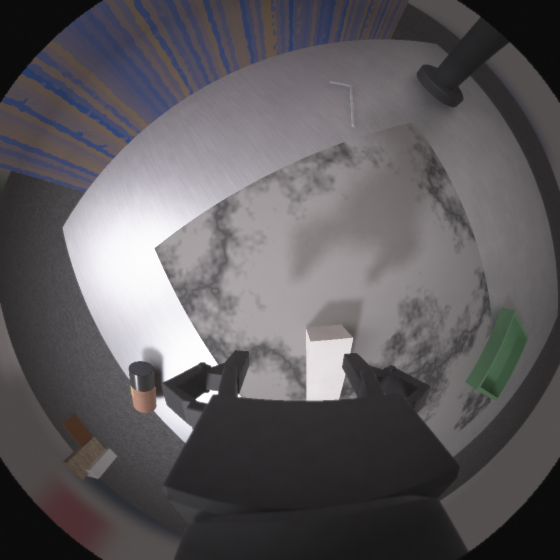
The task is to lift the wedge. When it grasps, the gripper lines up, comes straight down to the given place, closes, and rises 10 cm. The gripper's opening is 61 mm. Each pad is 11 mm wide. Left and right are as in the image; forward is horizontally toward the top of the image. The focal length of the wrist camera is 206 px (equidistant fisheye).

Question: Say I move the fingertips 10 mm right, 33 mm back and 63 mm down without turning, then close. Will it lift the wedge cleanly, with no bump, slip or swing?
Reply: No.

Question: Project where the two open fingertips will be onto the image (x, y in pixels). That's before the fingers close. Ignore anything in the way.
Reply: (271, 360) and (333, 361)

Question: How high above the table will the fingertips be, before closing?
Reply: 10 mm
